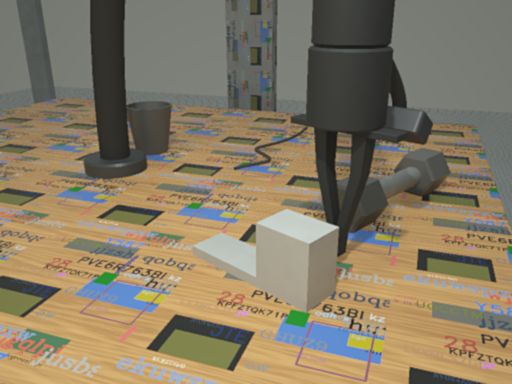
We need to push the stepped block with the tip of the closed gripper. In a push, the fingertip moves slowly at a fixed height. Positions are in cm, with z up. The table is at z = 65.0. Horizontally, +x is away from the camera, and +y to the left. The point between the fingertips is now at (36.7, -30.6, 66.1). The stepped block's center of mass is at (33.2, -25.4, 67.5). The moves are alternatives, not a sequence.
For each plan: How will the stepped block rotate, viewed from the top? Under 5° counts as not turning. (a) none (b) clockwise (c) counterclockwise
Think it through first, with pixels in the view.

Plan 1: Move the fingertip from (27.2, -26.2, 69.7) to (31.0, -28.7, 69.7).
Center of mass: (282, 258)
Path: (299, 272) to (326, 246)
Looking along the push, its line passes 4.0 cm right of the center of mass.
Pushing on the right turns it counterclockwise.
Answer: c

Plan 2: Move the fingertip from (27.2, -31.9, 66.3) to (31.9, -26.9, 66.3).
Center of mass: (282, 258)
Path: (374, 312) to (300, 278)
The line of the push goes through the center of mass.
That leaves almost no lever to turn it.
Answer: a

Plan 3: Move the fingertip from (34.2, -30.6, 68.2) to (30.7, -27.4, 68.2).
Center of mass: (282, 258)
Path: (342, 245) to (310, 266)
Looking along the push, its line passes 3.2 cm left of the center of mass.
Pushing on the left turns it clockwise.
Answer: b

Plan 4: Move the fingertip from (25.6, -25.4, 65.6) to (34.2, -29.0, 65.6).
Center of mass: (282, 258)
Path: (287, 335) to (322, 272)
Looking along the push, its line passes 2.9 cm right of the center of mass.
Pushing on the right turns it counterclockwise.
Answer: c

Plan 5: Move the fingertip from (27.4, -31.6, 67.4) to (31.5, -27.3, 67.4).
Center of mass: (282, 258)
Path: (371, 298) to (306, 270)
The line of the push goes through the center of mass.
That leaves almost no lever to turn it.
Answer: a

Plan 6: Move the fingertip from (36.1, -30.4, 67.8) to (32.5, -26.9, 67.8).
Center of mass: (282, 258)
Path: (335, 239) to (301, 259)
Looking along the push, its line passes 1.6 cm left of the center of mass.
Pushing on the left turns it clockwise.
Answer: b
